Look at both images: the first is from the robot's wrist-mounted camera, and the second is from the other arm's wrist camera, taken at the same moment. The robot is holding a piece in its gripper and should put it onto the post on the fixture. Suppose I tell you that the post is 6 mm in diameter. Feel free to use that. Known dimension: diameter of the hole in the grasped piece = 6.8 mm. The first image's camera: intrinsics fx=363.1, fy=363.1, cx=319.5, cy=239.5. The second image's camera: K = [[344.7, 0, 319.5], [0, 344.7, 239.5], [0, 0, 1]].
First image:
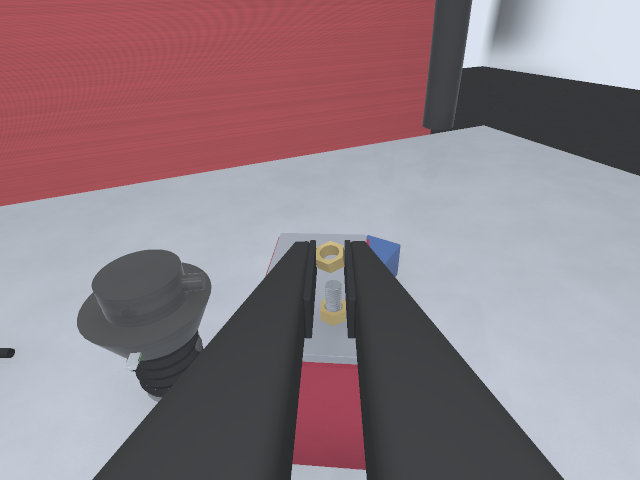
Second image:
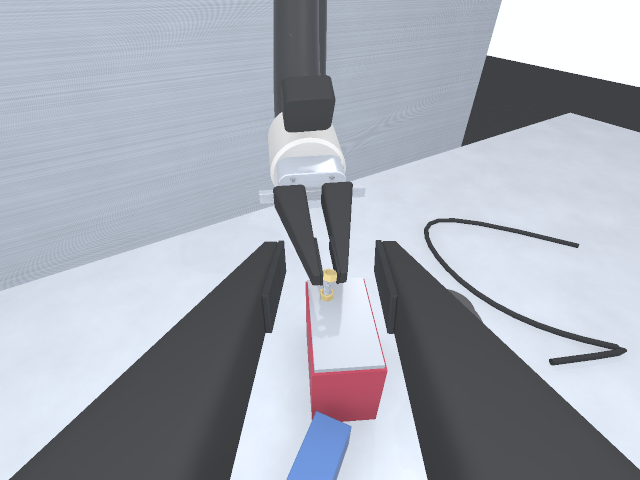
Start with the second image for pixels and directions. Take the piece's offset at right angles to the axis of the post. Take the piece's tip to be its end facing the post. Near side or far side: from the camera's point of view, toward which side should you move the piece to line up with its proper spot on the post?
Far side
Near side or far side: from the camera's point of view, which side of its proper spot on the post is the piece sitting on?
Near side
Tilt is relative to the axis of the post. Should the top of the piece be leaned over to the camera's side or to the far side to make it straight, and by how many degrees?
To the camera's side, 14 degrees.
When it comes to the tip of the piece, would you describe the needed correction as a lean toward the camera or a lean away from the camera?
Away
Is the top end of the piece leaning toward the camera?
No
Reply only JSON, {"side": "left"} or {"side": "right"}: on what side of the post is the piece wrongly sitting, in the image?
{"side": "right"}
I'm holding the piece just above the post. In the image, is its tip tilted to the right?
No
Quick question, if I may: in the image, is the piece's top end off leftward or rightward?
It is off 6° rightward.
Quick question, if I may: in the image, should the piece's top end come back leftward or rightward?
It should come back 6° leftward.
